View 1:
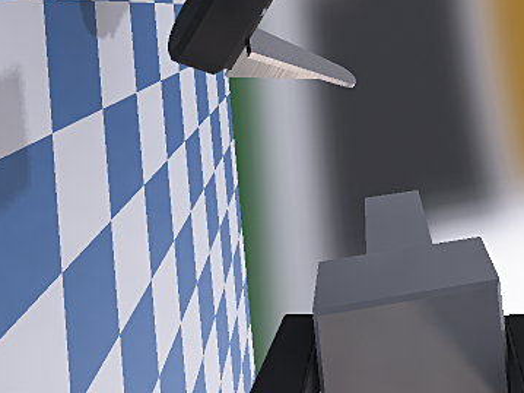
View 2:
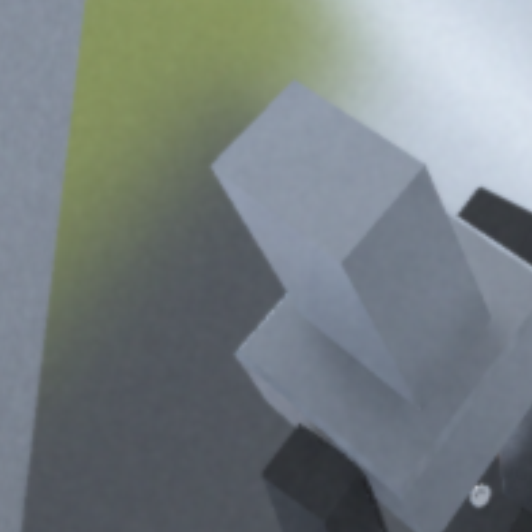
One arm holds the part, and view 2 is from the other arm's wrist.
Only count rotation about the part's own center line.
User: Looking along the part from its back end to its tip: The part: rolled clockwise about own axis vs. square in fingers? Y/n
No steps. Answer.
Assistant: No

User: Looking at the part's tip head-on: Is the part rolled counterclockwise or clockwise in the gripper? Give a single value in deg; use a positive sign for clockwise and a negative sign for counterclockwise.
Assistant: 6

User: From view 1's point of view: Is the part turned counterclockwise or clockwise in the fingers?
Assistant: Counterclockwise
